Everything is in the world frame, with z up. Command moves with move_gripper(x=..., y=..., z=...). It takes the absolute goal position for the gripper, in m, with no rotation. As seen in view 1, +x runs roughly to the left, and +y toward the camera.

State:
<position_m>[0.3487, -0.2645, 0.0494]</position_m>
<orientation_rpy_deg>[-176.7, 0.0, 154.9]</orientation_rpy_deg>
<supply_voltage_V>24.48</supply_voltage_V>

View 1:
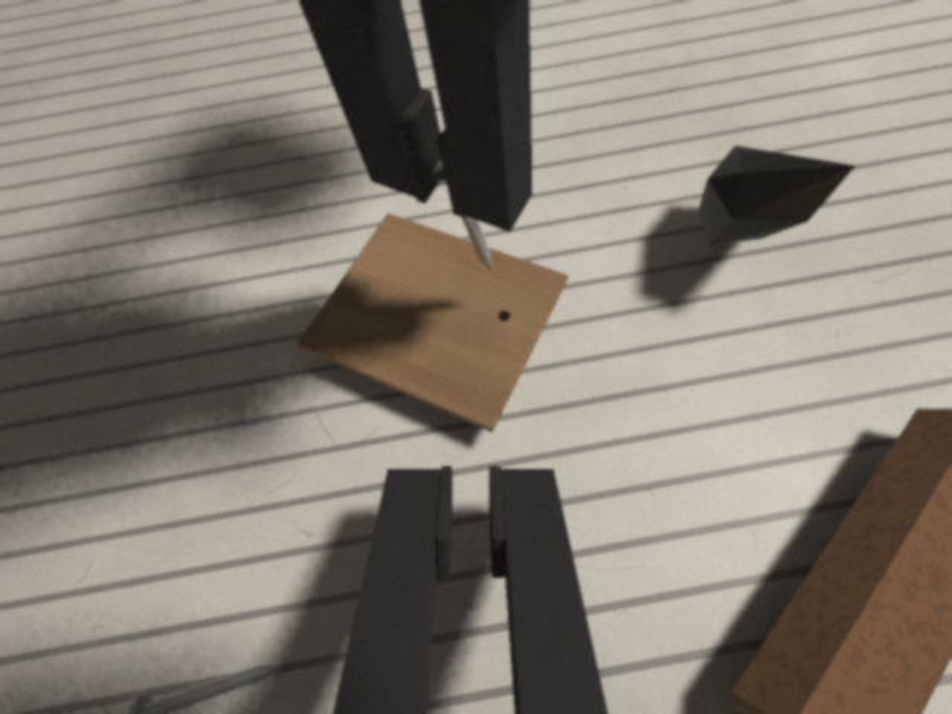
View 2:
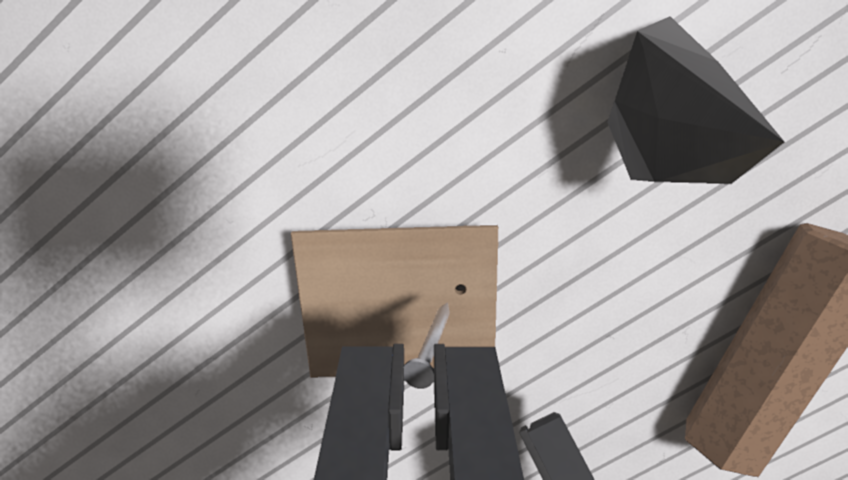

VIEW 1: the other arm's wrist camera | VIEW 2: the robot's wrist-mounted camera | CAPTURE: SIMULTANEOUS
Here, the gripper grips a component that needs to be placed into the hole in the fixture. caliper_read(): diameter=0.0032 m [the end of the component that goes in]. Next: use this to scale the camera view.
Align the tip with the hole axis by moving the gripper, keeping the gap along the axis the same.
move_gripper(x=0.3457, y=-0.2596, z=0.0494)
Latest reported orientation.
[-176.7, 0.0, 154.9]
